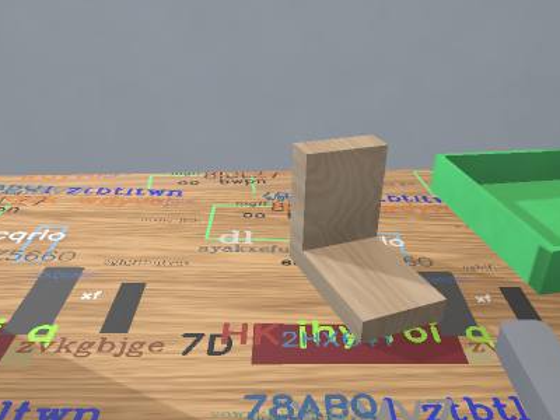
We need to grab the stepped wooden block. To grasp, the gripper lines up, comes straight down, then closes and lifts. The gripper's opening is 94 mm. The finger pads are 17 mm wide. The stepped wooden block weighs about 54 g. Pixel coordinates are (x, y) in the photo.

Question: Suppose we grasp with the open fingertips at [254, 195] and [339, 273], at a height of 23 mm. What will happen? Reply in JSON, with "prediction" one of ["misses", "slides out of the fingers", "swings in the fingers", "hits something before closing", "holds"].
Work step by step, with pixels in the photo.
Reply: Way in: clear.
The fingers overlap it by 44 mm from their tips.
Width at the pads: 16 mm
Once gripped, the pads press on it head-on.
Weight: about 54 g
Center of mass: [350, 236], 28 mm horizontally from the middle of where it's gripped
The pads can hold that.
Answer: {"prediction": "holds"}
